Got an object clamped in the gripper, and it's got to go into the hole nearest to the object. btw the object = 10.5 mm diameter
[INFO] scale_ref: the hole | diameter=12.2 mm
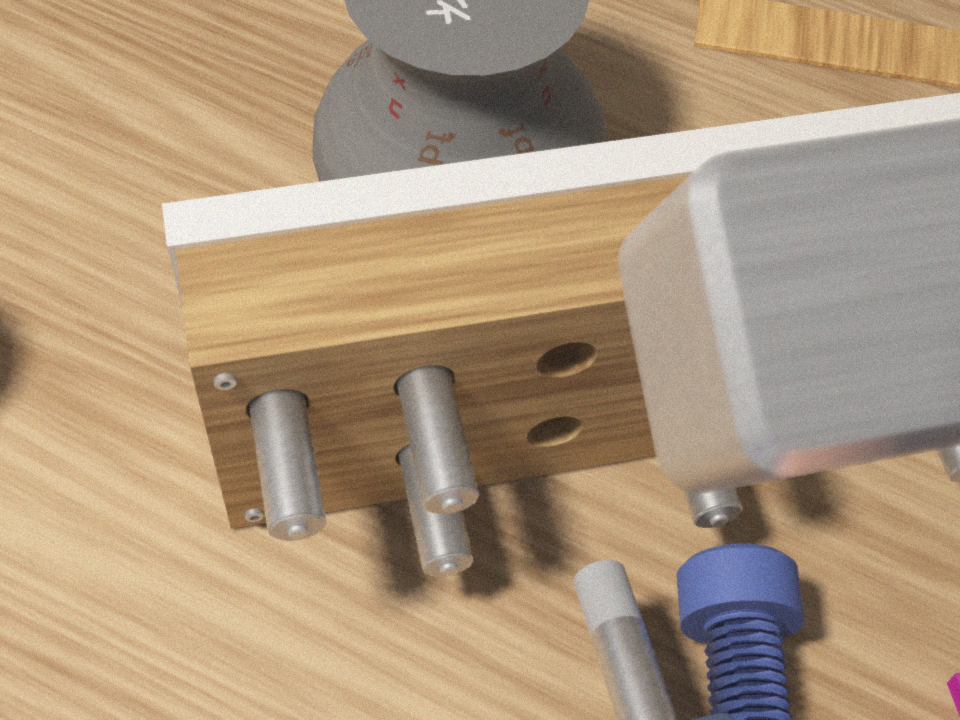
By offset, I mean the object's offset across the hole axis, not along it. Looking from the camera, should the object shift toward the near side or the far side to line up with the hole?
Far side
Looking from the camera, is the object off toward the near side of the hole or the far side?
Near side
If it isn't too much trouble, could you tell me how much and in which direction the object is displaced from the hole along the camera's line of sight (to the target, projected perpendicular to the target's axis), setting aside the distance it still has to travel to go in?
3.3 mm toward the camera
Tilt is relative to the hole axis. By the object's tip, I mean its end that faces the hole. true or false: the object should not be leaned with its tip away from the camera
true
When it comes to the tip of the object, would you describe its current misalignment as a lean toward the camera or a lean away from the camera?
Away
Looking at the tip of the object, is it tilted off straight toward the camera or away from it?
Away
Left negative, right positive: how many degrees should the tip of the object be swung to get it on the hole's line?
2°
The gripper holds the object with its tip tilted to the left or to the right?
The tip is tilted to the left.
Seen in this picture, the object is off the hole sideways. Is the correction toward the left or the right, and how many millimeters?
Toward the left, 0.8 mm
